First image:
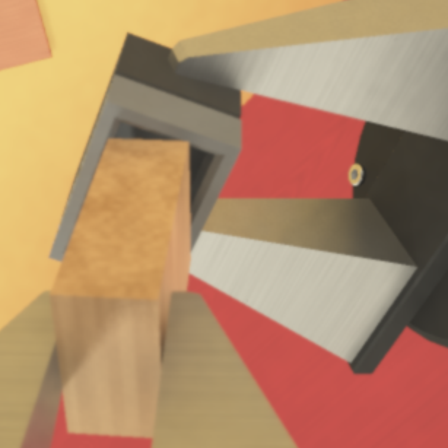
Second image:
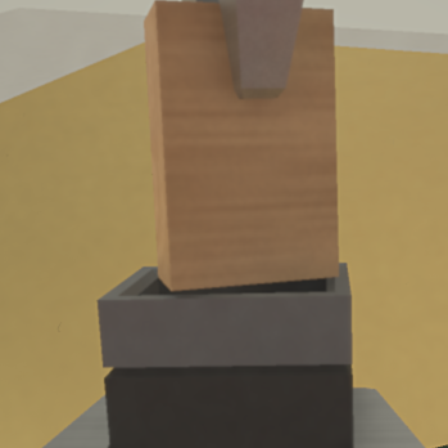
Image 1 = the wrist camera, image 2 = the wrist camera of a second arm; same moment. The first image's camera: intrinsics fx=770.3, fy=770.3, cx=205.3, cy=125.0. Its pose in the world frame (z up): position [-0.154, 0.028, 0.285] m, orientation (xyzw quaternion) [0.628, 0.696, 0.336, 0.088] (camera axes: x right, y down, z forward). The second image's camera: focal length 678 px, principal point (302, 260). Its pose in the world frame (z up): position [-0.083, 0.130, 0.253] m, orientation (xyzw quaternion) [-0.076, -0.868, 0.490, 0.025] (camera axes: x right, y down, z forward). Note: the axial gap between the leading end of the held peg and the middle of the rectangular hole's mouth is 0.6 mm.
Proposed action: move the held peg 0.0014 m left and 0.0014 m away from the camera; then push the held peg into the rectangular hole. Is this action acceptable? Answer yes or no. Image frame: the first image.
No. Tilt the held peg's tail end 3° right, pivoting on its tip. Twist it 22° clockwise, as seen from its tail end. Then make that move, and slide it straight in.
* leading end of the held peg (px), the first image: (151, 202)
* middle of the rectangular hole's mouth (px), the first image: (140, 206)
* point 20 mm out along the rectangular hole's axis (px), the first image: (122, 306)
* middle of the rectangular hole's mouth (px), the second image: (234, 279)
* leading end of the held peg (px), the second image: (246, 276)
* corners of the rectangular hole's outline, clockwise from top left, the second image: (128, 294), (157, 270), (326, 266), (326, 290)
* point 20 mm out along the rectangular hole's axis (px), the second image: (227, 115)
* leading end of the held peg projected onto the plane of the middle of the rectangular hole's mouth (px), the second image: (247, 281)
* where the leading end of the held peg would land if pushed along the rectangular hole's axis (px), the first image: (151, 199)

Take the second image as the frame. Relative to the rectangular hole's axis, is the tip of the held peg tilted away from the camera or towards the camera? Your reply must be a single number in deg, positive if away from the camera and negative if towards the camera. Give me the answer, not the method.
-3

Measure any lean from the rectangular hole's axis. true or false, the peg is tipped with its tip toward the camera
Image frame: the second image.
true
